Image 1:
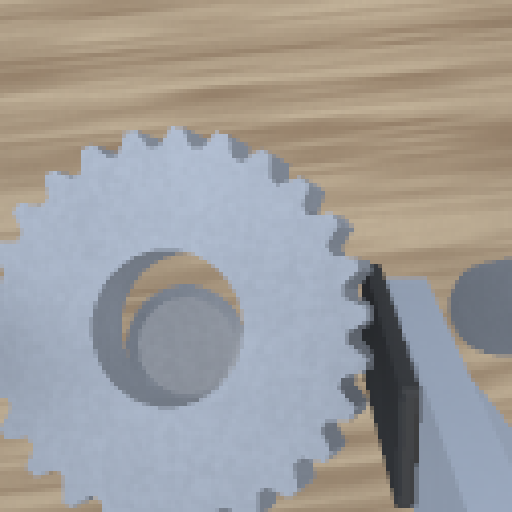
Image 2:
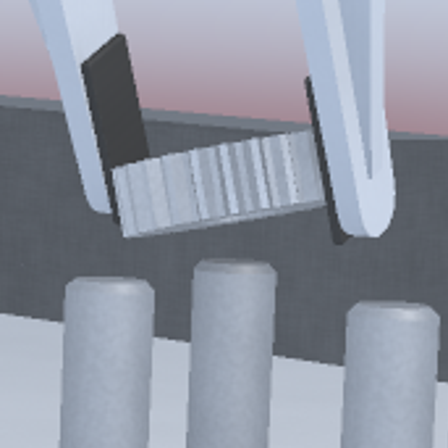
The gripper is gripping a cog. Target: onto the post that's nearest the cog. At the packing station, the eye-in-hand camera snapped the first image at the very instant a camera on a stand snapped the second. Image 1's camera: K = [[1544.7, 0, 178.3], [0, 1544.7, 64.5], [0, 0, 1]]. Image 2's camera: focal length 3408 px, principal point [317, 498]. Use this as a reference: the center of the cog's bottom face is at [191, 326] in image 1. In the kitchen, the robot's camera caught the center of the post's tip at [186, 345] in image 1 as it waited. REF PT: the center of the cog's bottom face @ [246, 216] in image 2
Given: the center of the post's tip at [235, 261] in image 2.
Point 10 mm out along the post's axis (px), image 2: [238, 181]
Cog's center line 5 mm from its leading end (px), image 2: [239, 176]
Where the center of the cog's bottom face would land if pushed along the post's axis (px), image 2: [244, 261]
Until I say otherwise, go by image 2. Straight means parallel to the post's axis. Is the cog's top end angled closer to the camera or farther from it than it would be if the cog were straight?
It's angled farther from the camera.
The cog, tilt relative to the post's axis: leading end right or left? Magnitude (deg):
Right, 12 degrees
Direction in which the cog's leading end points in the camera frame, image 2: [0.17, 0.98, 0.05]
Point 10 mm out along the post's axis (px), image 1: [187, 347]
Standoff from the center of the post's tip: 5.6 mm
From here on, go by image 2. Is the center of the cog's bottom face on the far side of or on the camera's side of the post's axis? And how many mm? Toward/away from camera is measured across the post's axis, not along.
Far side, 1.2 mm
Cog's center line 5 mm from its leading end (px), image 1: [177, 327]
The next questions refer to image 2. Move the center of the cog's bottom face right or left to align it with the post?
Left
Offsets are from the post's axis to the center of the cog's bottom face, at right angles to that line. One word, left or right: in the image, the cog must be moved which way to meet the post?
left
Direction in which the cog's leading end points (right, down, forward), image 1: [0.24, 0.15, 0.96]
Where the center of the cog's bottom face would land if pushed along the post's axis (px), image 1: [191, 326]
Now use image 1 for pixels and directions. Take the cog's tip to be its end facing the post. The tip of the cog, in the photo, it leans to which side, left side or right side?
right
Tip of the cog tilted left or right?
Right
